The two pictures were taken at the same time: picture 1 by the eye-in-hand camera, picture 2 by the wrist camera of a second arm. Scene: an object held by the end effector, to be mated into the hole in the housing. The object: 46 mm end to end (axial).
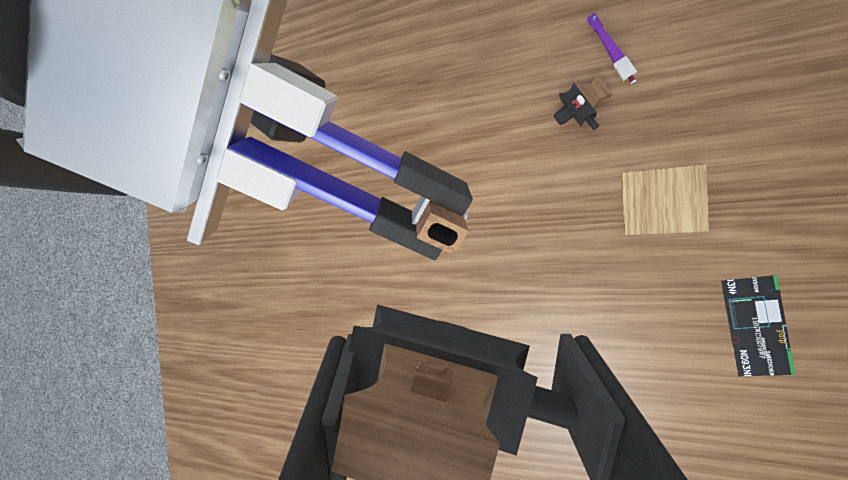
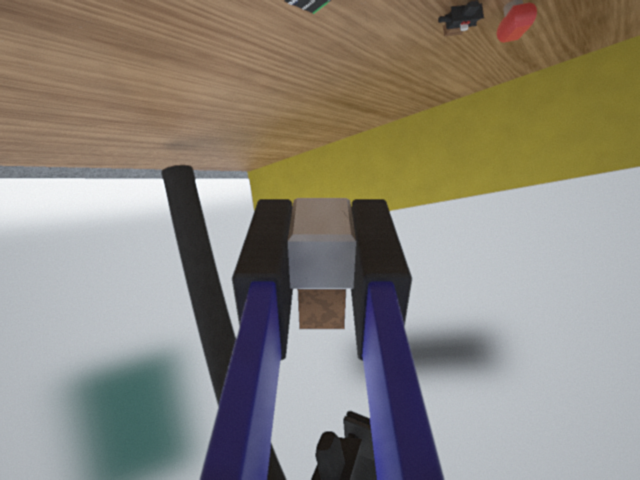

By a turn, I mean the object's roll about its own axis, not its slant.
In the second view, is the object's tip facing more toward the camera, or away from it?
toward
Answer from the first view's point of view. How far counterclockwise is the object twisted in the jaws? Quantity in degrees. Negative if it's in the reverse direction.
-12
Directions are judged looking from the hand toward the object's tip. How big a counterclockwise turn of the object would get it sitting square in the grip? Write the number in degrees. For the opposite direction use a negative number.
12
